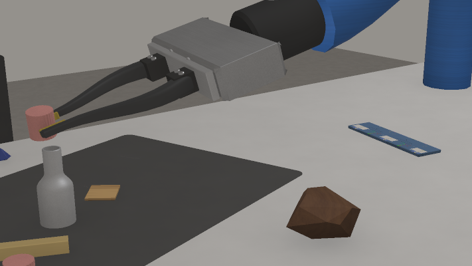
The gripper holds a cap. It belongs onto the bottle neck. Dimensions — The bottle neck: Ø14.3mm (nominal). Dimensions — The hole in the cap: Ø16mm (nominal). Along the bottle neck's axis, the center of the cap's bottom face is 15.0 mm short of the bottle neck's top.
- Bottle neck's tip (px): [51, 148]
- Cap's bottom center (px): [43, 135]
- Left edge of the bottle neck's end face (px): [41, 149]
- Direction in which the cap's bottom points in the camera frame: [0.01, 0.88, 0.47]
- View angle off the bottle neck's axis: 73 degrees
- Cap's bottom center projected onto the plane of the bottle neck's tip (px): [45, 154]
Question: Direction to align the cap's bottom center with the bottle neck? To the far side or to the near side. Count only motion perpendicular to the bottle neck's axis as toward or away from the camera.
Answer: Far side
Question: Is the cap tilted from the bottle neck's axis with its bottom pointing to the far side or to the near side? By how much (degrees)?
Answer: Far side, 9 degrees
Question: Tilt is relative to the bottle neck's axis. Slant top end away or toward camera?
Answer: away
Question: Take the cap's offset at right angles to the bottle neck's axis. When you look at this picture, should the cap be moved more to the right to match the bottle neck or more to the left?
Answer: right
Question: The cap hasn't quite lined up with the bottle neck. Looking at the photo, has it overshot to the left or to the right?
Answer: It has overshot to the left.
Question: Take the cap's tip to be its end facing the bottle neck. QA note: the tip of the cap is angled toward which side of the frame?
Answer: Right
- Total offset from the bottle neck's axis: 14.8 mm
